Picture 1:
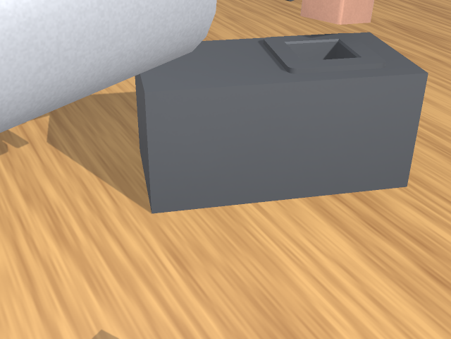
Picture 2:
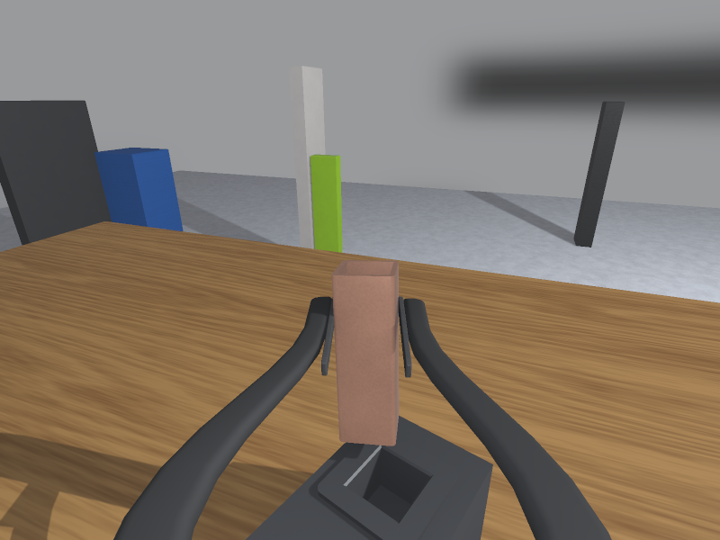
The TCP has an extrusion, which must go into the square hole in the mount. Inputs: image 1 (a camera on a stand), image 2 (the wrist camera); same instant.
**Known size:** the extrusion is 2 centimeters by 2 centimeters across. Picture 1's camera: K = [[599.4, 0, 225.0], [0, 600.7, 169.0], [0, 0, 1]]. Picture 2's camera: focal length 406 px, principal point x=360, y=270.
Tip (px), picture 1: x=335, y=19
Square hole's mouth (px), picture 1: x=321, y=49
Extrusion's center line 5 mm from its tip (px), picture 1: x=337, y=5
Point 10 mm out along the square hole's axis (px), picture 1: x=324, y=22
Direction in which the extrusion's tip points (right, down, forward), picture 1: [-0.08, 0.92, 0.38]
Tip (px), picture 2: x=370, y=426
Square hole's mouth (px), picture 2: x=389, y=479
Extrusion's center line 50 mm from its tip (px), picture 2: x=367, y=299
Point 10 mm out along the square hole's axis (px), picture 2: x=389, y=458
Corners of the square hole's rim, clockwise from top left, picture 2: x=381, y=446, x=430, y=475, x=398, y=520, x=346, y=484
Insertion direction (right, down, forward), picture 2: [0.00, 0.92, 0.39]
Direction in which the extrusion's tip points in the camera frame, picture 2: [0.03, 0.96, 0.26]
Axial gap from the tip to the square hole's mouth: 6.4 mm
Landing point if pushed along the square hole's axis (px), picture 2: x=370, y=439
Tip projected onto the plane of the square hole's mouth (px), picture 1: x=333, y=35

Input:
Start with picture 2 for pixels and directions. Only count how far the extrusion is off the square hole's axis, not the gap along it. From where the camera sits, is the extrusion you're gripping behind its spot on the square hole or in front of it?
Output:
Behind

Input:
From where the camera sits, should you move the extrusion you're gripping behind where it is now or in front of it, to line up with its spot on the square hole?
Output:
In front

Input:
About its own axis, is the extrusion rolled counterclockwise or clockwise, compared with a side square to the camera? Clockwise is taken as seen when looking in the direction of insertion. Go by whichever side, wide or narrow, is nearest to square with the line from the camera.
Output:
Clockwise

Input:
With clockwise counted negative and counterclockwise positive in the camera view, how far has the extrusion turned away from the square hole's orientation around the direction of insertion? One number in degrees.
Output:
+28.8°

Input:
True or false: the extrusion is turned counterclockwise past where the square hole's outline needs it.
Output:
True

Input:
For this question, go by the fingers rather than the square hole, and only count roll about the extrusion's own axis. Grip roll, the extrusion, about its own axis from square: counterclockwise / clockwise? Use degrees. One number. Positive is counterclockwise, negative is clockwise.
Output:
-7.7

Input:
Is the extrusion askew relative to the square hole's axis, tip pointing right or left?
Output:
Right

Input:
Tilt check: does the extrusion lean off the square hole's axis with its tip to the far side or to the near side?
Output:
Near side

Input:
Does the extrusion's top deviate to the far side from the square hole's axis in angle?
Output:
Yes

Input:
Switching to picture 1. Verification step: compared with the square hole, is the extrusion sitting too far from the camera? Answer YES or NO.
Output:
YES

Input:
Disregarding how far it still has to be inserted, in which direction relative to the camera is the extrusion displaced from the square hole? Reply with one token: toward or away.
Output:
away
